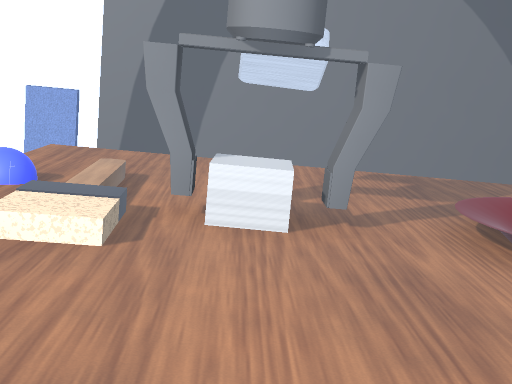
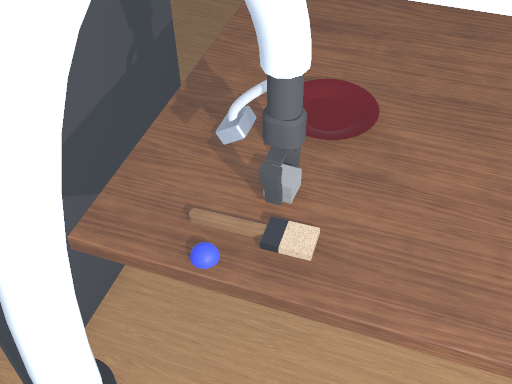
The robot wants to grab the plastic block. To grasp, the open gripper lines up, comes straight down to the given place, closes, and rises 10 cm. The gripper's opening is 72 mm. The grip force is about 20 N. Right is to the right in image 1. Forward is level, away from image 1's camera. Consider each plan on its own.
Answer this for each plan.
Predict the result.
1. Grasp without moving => It's held firmly, and lifts cleanly.
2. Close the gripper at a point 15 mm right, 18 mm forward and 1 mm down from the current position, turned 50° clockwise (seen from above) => It slips out as the fingers close.
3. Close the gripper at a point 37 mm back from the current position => The fingers miss it, and close on air.
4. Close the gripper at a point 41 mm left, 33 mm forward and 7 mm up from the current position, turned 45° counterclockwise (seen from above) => The fingers miss it, and close on air.
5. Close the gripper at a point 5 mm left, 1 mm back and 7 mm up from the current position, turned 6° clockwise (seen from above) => It's held firmly, and lifts cleanly.
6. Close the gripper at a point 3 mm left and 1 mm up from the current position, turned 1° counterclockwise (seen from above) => It's held firmly, and lifts cleanly.
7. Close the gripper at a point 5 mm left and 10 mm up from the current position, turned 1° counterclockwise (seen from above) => It's held firmly, and lifts cleanly.
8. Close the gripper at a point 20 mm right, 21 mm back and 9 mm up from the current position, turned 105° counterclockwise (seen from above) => A finger hits the plastic block on the way in.
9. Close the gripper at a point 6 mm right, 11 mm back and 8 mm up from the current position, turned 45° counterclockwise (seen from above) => A finger catches its edge, and pushes it aside.
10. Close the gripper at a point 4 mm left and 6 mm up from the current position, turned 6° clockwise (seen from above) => It's held firmly, and lifts cleanly.
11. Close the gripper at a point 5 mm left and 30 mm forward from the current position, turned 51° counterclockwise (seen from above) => A finger hits the plastic block on the way in.
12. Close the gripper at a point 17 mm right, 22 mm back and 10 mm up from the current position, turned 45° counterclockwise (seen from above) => It slips out as the fingers close.
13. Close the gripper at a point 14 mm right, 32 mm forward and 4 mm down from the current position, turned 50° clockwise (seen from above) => It slips out as the fingers close.
